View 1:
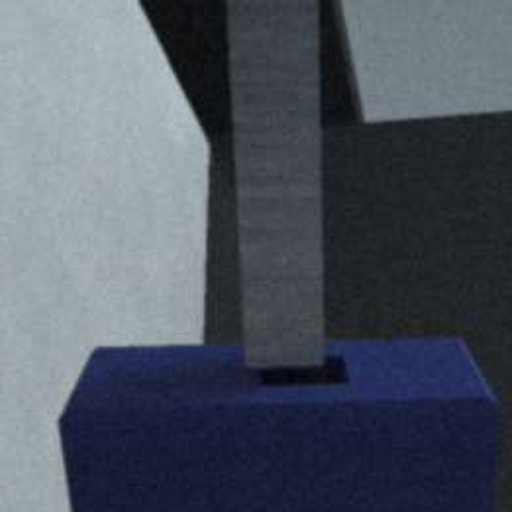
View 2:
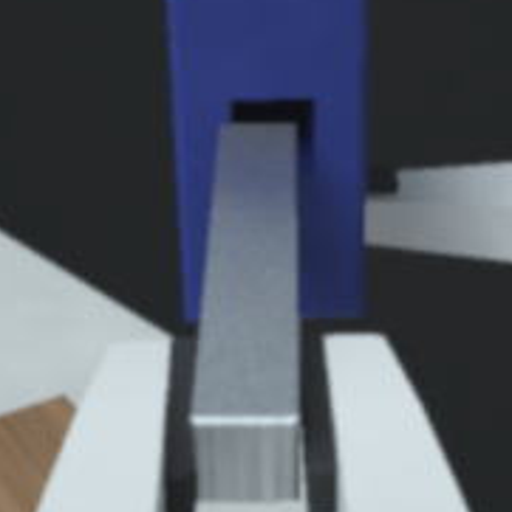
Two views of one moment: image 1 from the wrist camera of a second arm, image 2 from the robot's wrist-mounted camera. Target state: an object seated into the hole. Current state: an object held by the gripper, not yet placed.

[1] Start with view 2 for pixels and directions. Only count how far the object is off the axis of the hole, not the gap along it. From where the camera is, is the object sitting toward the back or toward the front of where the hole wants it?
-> back
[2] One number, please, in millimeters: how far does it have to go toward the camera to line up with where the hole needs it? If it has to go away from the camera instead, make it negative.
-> +2 mm
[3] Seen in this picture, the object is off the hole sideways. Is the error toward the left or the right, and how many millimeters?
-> Toward the left, 2 mm
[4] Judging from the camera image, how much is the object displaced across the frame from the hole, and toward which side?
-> 2 mm toward the left
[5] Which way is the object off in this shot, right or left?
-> It's off to the left.
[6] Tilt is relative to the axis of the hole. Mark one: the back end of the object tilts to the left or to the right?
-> left
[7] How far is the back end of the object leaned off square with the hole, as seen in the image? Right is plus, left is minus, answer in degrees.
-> -2°
